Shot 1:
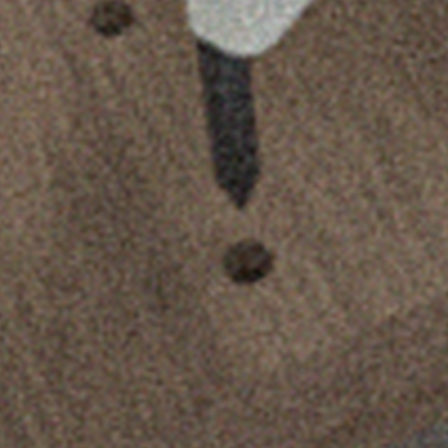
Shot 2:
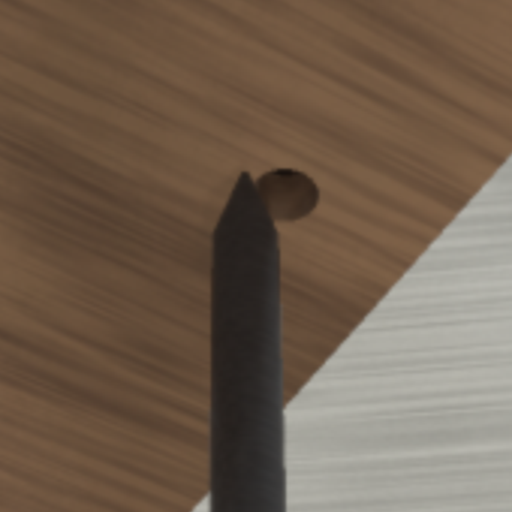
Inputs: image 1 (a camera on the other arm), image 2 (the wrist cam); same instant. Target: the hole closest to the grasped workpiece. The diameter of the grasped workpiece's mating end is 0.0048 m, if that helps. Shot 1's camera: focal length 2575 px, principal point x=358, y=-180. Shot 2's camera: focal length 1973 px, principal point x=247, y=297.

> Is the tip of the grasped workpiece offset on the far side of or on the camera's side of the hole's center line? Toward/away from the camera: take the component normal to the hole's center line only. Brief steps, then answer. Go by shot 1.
Shot 1: tip at x=242, y=209, hole at x=248, y=262
Shot 2: tip at x=244, y=174, hole at x=284, y=195
Let g be the gap along the axis, d the offset away from shot 1's camera, and s the offset to the right in shot 1
s ≈ 0.3 mm
In shot 1 it looks 5.2 mm out along the axis: 0.54 g + 0.84 d = 5.2
In shot 2 it looks -1.4 mm out along the axis: 0.64 g - 0.56 d - 0.52 s = -1.4
Solving: g = 2.2 mm, d = 4.8 mm
Final answer: Far side
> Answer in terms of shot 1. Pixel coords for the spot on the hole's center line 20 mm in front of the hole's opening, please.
x=227, y=145
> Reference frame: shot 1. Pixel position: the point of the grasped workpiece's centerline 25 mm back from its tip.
x=223, y=61
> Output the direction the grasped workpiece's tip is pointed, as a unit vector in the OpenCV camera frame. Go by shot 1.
[0.03, 0.65, 0.76]
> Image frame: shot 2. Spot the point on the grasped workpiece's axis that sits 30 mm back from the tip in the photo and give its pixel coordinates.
x=247, y=480
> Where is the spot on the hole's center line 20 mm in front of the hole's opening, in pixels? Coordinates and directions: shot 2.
x=280, y=383
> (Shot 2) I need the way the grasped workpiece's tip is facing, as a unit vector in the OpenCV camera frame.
[-0.01, -0.68, 0.73]
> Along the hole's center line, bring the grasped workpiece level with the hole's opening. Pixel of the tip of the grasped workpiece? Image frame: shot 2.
x=245, y=156
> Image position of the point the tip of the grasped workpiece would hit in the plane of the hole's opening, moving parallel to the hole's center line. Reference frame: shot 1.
x=244, y=221
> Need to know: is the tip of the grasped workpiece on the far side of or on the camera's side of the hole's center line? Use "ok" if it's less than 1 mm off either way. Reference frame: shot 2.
Camera's side
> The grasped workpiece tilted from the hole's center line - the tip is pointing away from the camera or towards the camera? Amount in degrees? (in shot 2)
0°
